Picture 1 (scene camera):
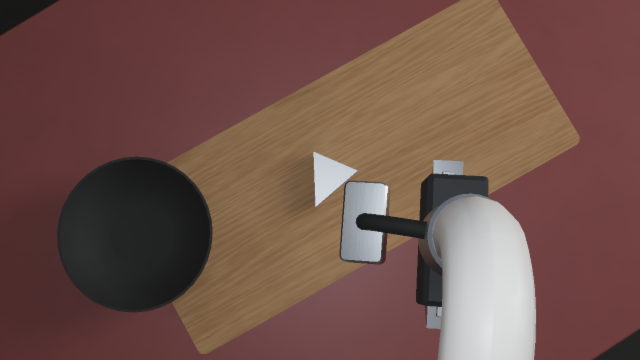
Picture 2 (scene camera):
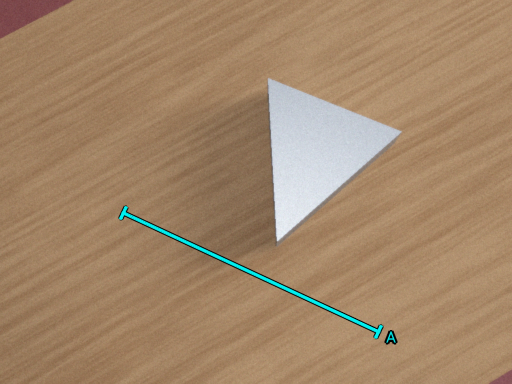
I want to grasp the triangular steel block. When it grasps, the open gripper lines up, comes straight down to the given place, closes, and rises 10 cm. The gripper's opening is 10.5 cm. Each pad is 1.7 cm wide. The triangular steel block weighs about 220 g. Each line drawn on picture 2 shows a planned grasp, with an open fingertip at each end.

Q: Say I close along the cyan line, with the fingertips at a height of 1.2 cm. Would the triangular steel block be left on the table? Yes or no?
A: Yes
